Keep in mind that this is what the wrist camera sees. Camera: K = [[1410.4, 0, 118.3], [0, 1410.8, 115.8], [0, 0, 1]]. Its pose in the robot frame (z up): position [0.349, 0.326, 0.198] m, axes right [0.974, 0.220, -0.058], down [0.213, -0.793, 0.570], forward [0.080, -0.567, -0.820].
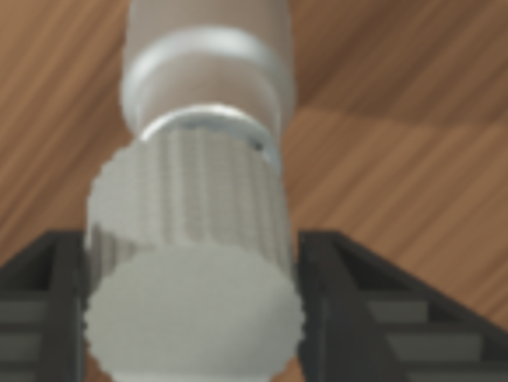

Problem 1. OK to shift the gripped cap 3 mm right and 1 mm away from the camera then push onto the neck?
No. Tilt the gripped cap's back end 3° left, pivoting on its leading end. Then make that move, and slide it straight on.

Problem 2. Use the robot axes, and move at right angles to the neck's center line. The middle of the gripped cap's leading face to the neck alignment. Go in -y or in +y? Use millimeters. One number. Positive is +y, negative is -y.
0

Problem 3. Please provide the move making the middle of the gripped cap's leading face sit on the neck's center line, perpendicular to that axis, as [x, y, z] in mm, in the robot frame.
[2.8, -0.1, 0.0]

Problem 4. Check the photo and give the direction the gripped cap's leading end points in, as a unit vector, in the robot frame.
[-0.05, -0.03, -1.00]

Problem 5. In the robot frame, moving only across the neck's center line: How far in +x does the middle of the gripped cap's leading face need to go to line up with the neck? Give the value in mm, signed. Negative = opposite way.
3

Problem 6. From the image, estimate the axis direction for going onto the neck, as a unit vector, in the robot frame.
[0.00, 0.00, -1.00]

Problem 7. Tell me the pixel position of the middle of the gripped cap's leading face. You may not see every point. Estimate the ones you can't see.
[186, 209]

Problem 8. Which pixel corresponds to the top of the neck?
[207, 170]

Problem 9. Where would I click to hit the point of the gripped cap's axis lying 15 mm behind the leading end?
[191, 282]

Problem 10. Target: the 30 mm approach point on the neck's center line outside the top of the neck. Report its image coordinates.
[205, 317]

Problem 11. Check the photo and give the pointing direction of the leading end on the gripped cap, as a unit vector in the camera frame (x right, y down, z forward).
[0.00, -0.56, 0.83]

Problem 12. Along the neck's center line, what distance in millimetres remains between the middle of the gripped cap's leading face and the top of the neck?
10 mm

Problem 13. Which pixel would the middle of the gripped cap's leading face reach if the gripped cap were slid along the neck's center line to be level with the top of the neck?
[188, 165]
